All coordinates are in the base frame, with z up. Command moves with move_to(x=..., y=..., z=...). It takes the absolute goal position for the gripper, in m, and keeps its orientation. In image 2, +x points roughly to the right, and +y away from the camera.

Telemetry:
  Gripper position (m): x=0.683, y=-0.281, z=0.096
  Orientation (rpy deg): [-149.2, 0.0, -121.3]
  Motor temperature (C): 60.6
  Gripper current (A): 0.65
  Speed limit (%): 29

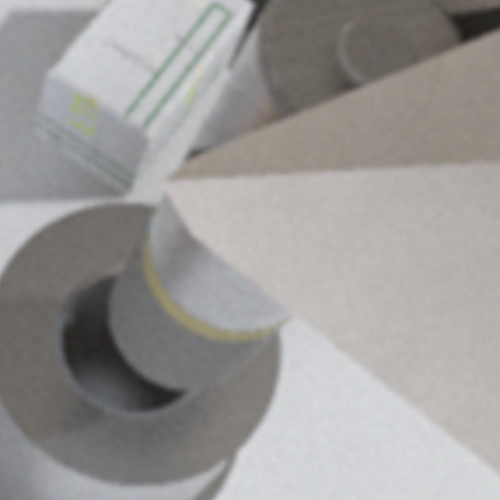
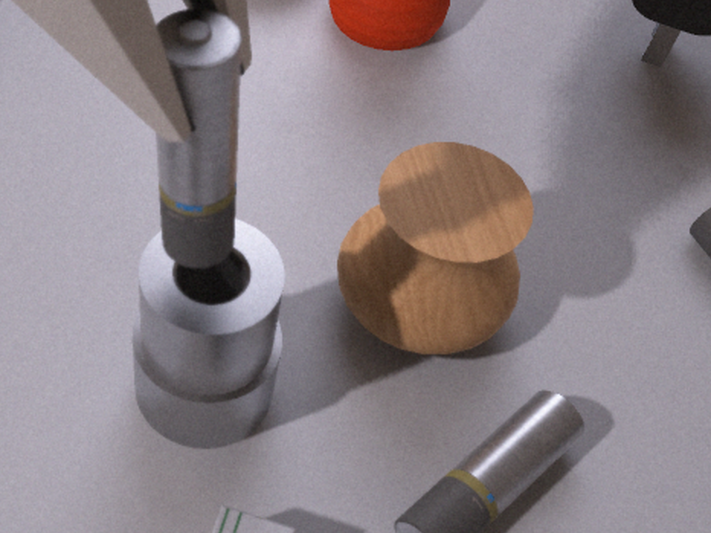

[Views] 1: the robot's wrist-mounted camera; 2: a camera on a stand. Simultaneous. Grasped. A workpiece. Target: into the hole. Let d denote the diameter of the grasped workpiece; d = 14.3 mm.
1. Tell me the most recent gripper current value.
0.65 A
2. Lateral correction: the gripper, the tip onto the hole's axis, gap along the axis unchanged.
move_to(x=0.686, y=-0.281, z=0.096)
